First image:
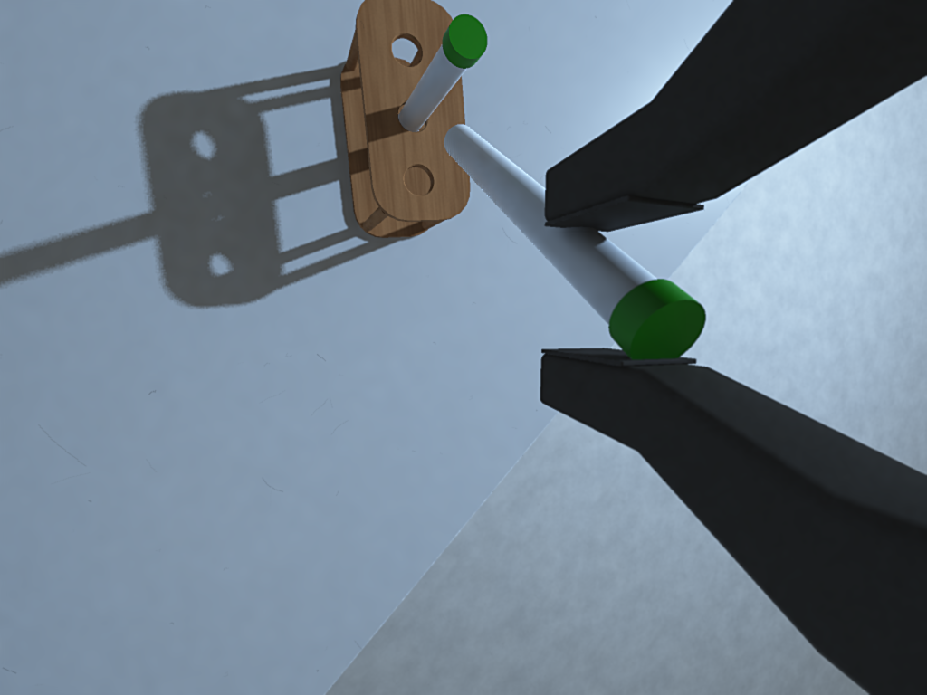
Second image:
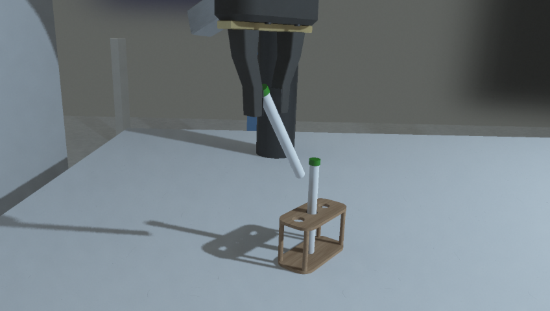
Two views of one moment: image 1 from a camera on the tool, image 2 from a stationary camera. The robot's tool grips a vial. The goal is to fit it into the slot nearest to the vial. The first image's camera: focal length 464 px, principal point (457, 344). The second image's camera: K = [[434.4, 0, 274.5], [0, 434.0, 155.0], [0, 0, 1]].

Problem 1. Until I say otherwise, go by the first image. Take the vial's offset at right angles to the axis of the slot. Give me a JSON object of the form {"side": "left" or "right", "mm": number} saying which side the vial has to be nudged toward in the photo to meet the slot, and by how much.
{"side": "right", "mm": 1}

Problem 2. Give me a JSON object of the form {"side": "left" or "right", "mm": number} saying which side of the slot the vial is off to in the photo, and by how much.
{"side": "left", "mm": 1}

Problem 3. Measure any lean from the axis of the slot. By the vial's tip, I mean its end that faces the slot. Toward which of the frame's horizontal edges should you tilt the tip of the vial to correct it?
Toward the bottom edge

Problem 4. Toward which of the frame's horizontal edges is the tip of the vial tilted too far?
Toward the top edge
